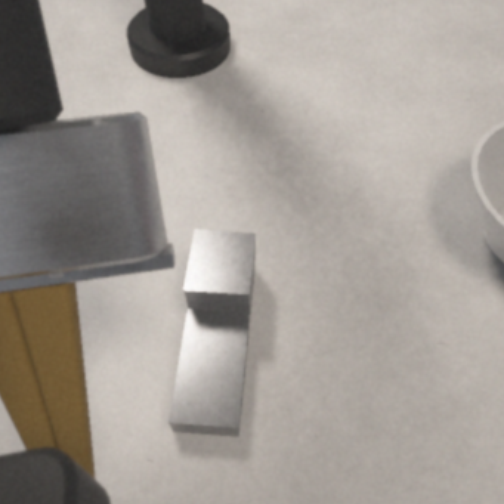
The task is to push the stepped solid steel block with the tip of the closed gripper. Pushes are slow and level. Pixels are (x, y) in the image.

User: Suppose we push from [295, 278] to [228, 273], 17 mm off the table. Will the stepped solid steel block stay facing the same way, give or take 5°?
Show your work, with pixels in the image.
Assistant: In the image, it goes mostly left.
The center of mass is at [218, 315].
The push's line passes above the center of mass.
Pushing left, above the center of mass, turns it counterclockwise.
Answer: No.
